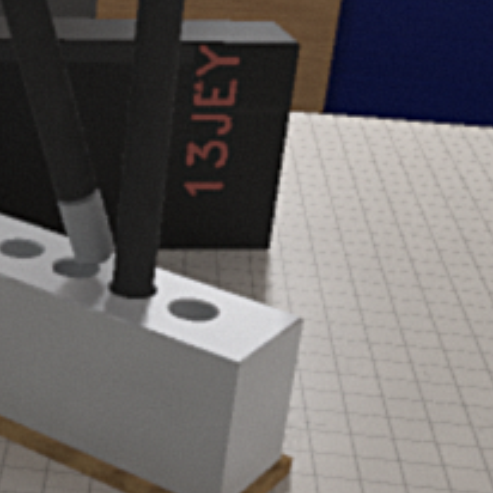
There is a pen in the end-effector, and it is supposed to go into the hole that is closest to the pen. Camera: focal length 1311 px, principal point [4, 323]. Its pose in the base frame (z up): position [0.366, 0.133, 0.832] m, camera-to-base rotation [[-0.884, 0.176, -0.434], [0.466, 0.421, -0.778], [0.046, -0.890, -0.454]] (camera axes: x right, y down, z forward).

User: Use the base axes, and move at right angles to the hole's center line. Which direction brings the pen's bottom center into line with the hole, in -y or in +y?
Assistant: -y
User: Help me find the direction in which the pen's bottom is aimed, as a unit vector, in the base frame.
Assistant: [-0.29, 0.13, -0.95]
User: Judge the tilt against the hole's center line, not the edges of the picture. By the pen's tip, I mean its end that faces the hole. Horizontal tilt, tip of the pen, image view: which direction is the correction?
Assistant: Left
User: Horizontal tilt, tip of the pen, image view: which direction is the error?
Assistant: Right
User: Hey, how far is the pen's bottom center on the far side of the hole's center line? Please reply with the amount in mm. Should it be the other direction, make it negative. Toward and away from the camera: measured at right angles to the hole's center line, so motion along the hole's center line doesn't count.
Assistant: -0.6
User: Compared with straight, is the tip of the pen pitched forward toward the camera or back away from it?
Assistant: The tip is pitched back away from the camera.
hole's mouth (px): [75, 267]
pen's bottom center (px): [95, 258]
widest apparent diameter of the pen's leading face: 31 px
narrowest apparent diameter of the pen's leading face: 13 px
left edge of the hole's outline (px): [52, 265]
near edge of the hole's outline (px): [74, 277]
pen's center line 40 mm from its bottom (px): [44, 72]
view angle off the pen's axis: 64.4°
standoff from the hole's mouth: 2.7 mm
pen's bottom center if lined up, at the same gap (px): [76, 255]
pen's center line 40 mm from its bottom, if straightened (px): [112, 63]
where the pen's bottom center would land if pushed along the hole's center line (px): [94, 270]
